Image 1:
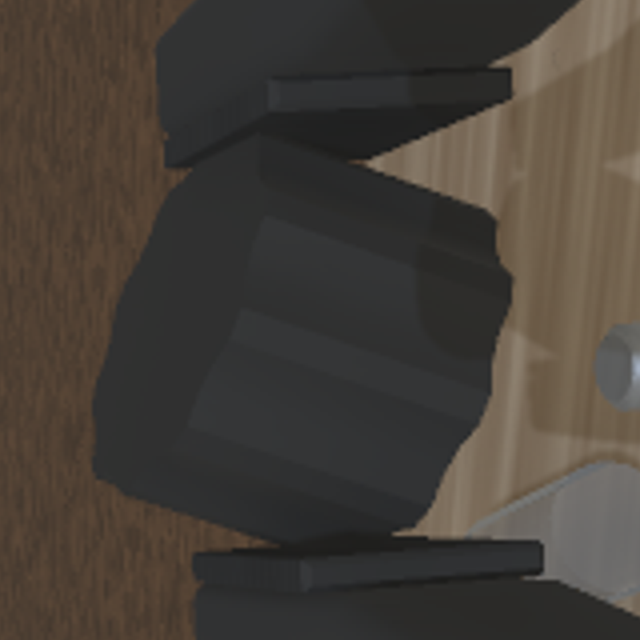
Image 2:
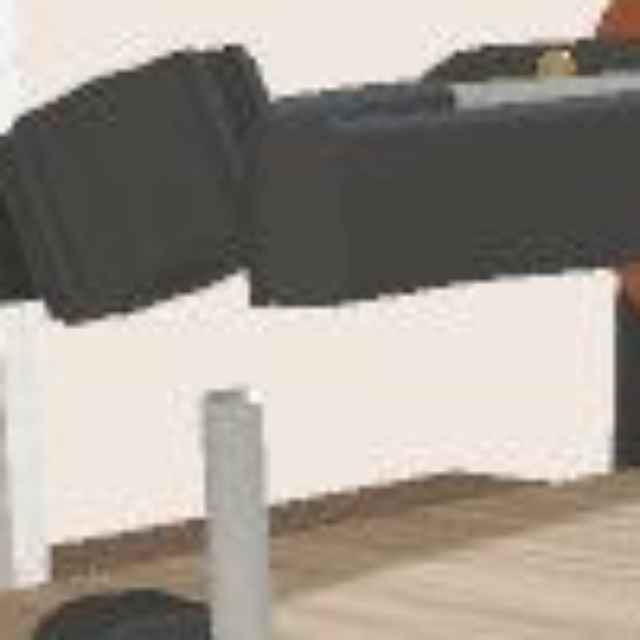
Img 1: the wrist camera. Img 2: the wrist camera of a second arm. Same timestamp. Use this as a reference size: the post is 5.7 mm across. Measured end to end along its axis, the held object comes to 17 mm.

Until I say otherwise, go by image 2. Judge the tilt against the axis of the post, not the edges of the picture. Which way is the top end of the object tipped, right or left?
It's tipped left.
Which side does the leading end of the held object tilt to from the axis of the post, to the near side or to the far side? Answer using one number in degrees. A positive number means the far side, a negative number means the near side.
-13
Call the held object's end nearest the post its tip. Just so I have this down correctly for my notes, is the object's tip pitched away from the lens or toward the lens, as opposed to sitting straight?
Toward
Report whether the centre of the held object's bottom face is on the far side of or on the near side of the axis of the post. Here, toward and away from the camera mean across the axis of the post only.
Near side
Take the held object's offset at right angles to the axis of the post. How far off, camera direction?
5.6 mm too close to the camera.
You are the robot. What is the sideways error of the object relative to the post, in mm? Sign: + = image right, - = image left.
-3.7 mm
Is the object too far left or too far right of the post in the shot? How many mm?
Left, 3.7 mm
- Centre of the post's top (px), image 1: [613, 368]
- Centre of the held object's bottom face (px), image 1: [397, 386]
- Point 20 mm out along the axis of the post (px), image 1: [321, 388]
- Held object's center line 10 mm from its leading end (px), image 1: [264, 341]
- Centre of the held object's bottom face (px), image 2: [184, 274]
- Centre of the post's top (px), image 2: [230, 391]
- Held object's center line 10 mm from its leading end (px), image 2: [147, 172]
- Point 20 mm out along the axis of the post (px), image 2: [220, 177]
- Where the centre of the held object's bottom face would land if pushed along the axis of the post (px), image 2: [191, 400]
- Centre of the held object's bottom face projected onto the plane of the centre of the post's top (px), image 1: [557, 375]
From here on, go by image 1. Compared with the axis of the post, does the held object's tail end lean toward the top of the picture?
Yes
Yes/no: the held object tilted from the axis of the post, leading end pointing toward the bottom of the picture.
Yes
